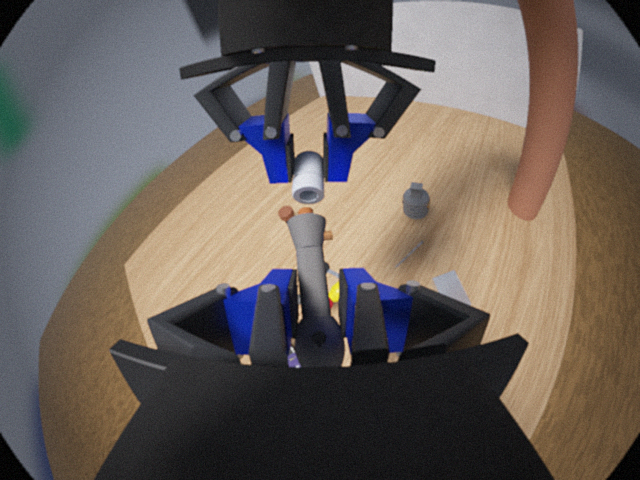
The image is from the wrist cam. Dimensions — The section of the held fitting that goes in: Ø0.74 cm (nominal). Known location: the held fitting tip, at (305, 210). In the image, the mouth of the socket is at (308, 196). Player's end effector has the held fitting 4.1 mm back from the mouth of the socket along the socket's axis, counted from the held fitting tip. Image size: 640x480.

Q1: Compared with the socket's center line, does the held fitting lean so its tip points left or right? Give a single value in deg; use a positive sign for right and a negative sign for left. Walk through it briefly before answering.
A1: Tip at (305, 210)
50 mm back along its center line: (316, 319)
If it were straight, that would be at (304, 319)
The difference has a component of 12.0 px right
At about 2.52 px/mm, that's 12.0 / 2.52 = 4.8 mm
Its tail end leans asin(4.8 / 50) = 6° that way, so its tip points left
Answer: -6
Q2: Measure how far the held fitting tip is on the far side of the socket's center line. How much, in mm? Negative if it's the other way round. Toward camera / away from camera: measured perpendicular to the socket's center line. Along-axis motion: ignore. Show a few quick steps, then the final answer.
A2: Tip at (305, 210), socket at (308, 196)
Gap along the axis ≈ 4.1 mm
Pushed straight in, it lands at (305, 203)
Its miss has a component of 7.6 px away from the camera
Scale that way ≈ 1.22 px/mm
Offset = 7.6 / 1.22 = 6.2 mm
Answer: 6.2
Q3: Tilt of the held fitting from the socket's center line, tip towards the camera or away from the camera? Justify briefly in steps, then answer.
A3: If it were straight, the held fitting would be seen about 57° from end-on
It's seen about 59° from end-on
Its tail end leans 59 - 57 = 2° away from the camera, so its tip points towards the camera
Answer: Towards
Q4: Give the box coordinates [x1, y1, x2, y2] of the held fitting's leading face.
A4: [297, 206, 313, 214]
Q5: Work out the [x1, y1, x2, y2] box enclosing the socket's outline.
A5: [299, 190, 317, 201]
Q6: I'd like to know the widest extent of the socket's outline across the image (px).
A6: 18
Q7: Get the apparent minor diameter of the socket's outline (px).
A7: 11
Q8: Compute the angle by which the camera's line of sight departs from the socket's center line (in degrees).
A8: 54
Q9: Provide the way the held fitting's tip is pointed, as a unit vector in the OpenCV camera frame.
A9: [-0.11, -0.91, 0.39]
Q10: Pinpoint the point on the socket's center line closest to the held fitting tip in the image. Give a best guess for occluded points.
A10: (308, 203)
